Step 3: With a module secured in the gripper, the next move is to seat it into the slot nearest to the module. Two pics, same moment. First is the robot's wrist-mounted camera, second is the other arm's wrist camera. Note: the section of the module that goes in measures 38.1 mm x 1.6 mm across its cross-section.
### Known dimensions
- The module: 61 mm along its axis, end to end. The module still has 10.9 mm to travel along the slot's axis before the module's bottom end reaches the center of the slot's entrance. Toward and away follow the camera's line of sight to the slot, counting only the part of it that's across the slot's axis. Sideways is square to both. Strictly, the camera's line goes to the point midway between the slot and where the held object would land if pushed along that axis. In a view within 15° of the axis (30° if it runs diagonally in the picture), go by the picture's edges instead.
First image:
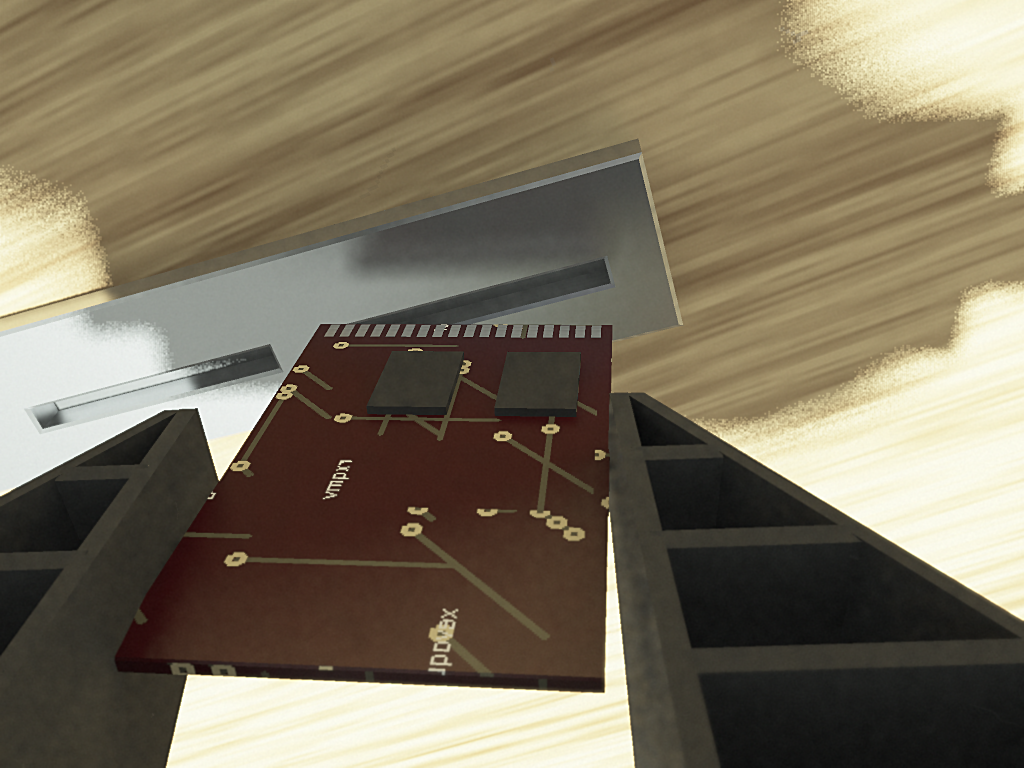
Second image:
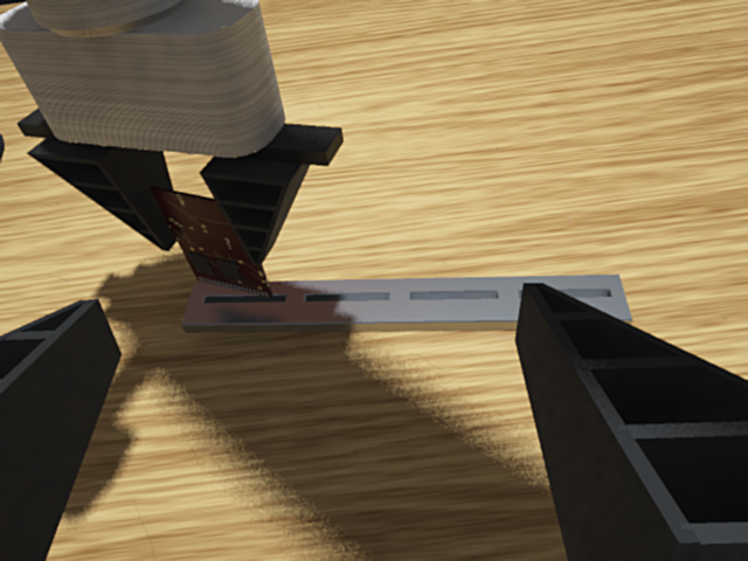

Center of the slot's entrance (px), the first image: [468, 308]
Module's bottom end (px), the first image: [464, 329]
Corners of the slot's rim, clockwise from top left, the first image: [331, 331], [604, 260], [611, 284], [340, 354]
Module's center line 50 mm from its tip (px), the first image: [380, 581]
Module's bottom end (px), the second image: [234, 288]
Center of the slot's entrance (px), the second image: [244, 298]
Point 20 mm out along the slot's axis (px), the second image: [232, 273]
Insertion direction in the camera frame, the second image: [0.09, 0.60, 0.79]
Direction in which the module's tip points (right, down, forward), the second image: [0.04, 0.58, 0.81]
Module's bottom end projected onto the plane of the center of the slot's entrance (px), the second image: [241, 301]
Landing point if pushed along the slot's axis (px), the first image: [471, 294]

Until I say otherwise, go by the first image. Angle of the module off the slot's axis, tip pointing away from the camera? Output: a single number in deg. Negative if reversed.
0.1

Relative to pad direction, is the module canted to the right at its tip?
Yes

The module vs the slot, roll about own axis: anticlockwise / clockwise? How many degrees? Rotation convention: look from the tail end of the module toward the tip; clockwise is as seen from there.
Clockwise, 14.3°

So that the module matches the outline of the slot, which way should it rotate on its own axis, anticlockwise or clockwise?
Anticlockwise

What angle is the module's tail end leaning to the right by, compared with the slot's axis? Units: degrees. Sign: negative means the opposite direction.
-3.2

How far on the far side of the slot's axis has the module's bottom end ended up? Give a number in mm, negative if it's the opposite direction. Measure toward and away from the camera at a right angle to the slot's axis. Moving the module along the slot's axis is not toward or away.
-2.2

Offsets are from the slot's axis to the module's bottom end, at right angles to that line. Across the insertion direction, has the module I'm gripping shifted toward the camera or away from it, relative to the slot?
It has shifted toward the camera.

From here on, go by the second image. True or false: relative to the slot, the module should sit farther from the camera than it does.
True

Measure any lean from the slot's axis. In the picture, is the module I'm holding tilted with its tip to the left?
Yes

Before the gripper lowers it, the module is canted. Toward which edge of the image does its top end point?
Right
